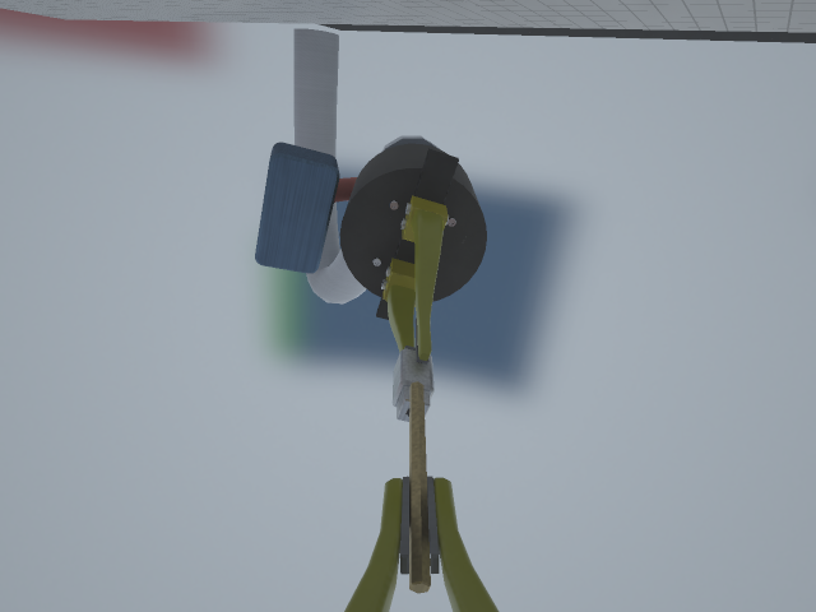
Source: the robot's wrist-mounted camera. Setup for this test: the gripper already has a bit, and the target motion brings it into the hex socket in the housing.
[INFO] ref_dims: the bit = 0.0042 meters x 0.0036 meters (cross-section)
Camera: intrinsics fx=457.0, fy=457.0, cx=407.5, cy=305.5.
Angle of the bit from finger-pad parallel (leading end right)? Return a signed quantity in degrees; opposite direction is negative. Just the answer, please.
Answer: 0
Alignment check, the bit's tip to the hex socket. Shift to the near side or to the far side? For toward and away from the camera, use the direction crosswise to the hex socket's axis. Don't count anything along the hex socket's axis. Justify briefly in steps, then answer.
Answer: Leading end at (416, 386), hex socket at (413, 412)
Gap along the axis ≈ 1.6 mm
Pushed straight in, it lands at (416, 382)
Its miss has a component of 30.1 px to the near side
Scale that way ≈ 2.52 px/mm
Offset = 30.1 / 2.52 = 11.9 mm
Answer: far side
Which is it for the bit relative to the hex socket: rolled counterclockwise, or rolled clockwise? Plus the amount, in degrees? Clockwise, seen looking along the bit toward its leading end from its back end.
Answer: Unclear from this view: somewhere between 3 deg clockwise and 27 deg counterclockwise. A closer look or another angle would help.
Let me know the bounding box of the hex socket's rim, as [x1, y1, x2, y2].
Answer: [406, 407, 420, 417]
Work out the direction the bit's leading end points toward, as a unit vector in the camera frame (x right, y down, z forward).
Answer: [0.00, -0.52, 0.86]
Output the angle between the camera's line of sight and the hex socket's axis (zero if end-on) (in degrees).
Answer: 45
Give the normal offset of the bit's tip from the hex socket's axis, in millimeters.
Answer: 12.0
